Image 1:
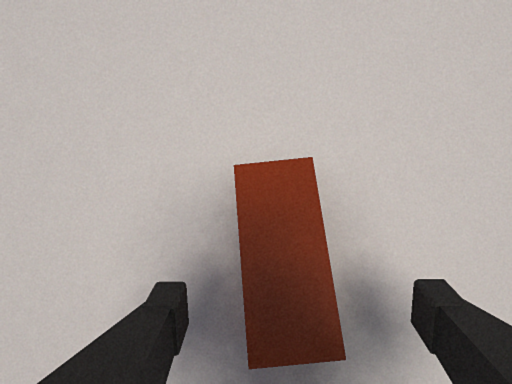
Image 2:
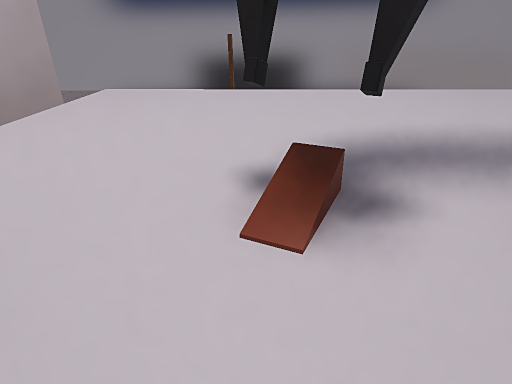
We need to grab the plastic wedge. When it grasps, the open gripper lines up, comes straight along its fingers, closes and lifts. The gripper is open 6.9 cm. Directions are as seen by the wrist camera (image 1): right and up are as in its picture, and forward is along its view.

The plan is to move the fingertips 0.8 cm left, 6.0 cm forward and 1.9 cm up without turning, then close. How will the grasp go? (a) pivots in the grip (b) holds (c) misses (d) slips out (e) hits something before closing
c
